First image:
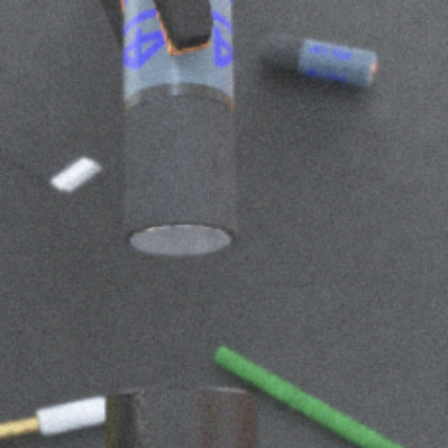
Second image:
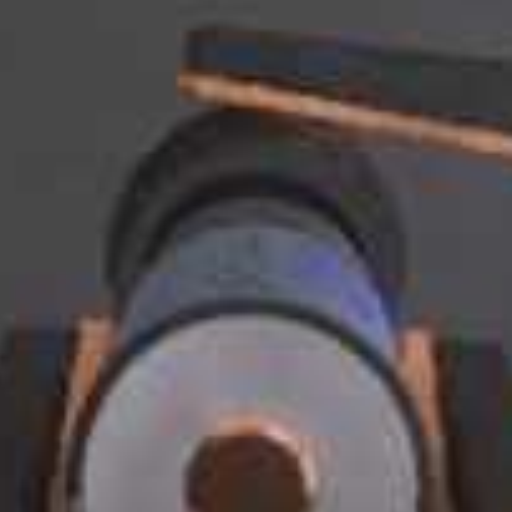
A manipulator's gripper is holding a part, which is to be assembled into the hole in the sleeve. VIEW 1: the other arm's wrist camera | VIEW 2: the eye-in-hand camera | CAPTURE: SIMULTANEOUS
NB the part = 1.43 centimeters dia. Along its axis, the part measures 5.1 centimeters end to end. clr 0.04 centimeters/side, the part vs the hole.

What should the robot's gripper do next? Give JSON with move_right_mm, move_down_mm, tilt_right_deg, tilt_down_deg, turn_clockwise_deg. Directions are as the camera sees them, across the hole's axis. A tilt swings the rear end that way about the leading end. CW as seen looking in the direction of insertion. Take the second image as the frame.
{"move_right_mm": -0.1, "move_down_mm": 0.2, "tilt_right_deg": 0, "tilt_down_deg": 0, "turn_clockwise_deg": 0}
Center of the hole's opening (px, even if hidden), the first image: (180, 396)
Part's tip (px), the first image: (180, 241)
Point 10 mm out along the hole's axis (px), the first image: (179, 317)
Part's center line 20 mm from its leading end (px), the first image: (178, 94)
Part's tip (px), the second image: (256, 321)
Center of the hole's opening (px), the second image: (255, 286)
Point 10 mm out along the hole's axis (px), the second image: (254, 304)
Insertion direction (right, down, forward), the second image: [0.04, 0.05, 1.00]
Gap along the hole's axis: 20 mm
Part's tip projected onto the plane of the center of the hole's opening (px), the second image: (257, 283)
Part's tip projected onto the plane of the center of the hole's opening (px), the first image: (182, 396)
